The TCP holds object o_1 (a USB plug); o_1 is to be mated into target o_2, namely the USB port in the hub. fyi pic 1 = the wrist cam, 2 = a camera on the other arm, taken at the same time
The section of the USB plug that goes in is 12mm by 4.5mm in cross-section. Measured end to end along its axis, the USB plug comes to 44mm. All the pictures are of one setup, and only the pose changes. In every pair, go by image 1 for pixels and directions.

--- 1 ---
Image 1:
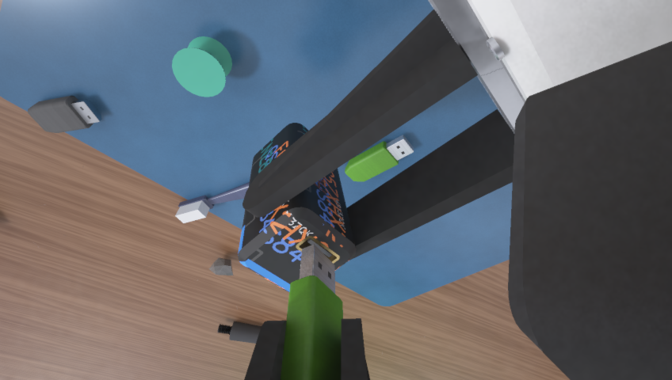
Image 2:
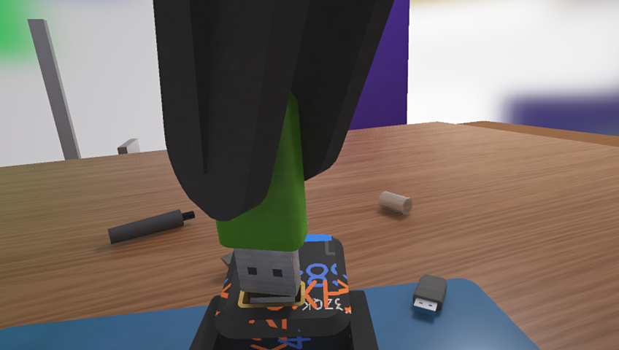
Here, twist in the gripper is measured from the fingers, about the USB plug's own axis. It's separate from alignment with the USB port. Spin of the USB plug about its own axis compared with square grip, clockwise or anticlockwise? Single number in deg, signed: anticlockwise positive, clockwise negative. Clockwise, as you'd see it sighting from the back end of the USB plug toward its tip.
28
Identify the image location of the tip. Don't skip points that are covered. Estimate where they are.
(318, 257)
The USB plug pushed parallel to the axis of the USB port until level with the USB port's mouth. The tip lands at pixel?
(318, 252)

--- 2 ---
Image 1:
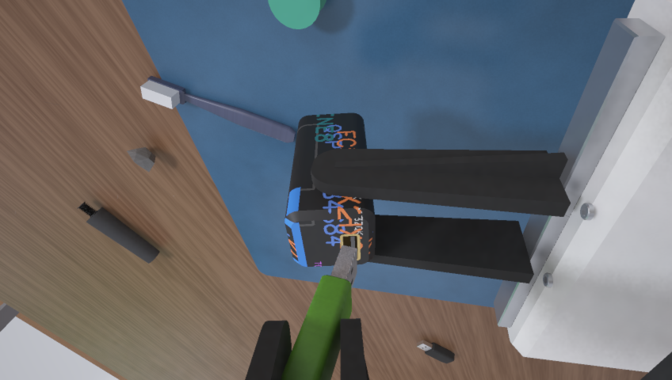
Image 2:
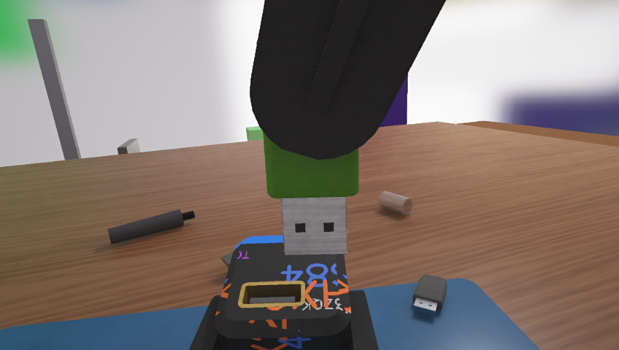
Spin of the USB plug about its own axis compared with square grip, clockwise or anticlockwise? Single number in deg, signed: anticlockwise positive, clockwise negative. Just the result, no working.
0
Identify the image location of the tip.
(349, 258)
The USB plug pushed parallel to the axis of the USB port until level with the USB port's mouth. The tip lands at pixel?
(348, 228)

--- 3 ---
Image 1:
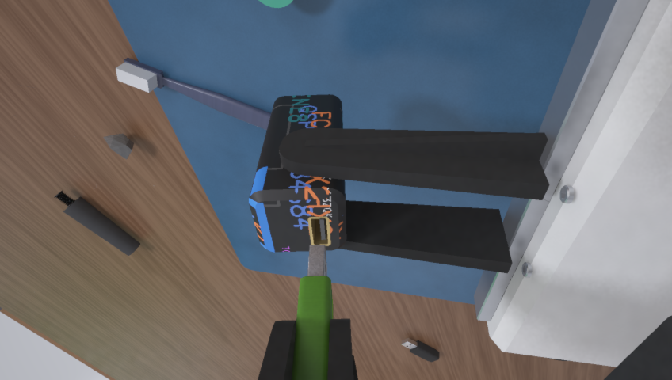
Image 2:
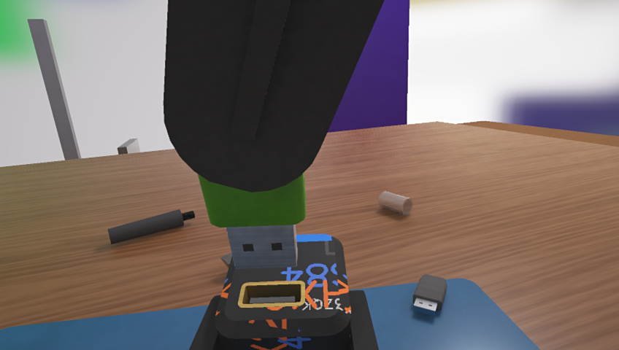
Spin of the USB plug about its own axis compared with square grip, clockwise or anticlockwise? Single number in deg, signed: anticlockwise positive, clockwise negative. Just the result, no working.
0
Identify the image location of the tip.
(318, 257)
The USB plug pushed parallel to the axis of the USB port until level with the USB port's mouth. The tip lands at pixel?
(319, 231)
